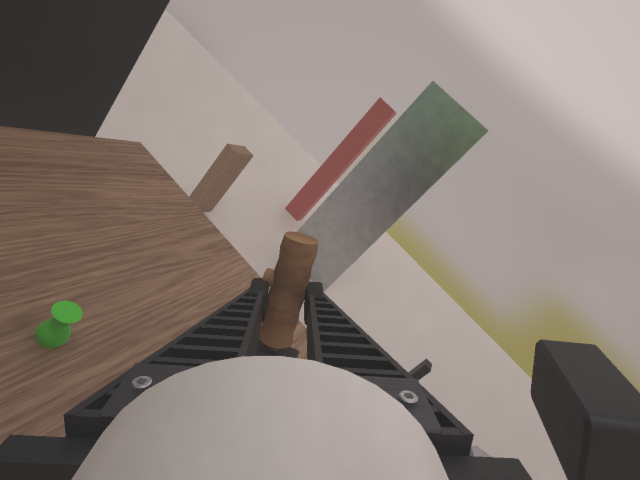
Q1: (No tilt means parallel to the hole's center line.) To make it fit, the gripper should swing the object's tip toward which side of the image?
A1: Left
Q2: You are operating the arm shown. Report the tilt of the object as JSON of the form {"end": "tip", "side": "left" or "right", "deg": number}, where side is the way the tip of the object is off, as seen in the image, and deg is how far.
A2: {"end": "tip", "side": "right", "deg": 3}
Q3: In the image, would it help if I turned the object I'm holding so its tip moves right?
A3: No
